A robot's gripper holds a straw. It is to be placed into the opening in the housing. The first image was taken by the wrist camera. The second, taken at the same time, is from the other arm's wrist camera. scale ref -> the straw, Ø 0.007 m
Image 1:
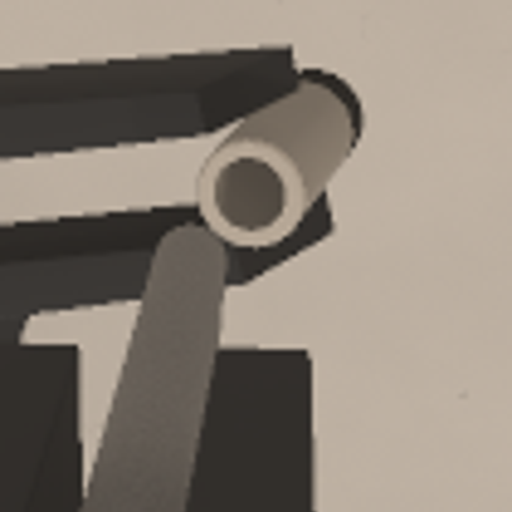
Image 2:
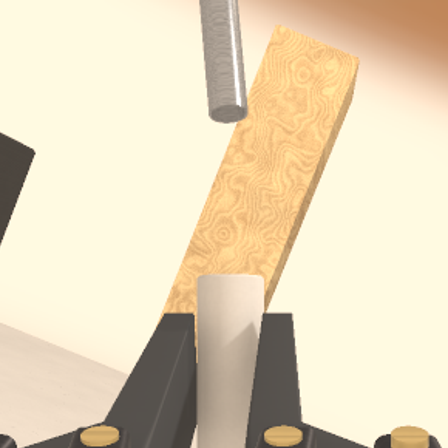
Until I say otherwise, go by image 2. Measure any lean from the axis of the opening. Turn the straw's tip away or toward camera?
away
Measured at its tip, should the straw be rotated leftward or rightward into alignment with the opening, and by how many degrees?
Leftward, 5°
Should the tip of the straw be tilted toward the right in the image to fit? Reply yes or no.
no
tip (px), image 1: [190, 260]
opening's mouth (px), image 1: [249, 194]
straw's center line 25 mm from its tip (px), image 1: [185, 291]
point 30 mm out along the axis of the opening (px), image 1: [187, 266]
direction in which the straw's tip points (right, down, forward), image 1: [-0.08, -0.16, 0.98]
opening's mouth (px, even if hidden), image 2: [230, 276]
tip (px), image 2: [228, 114]
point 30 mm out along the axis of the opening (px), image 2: [230, 106]
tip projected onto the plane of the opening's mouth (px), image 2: [228, 276]
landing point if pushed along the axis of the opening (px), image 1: [249, 191]
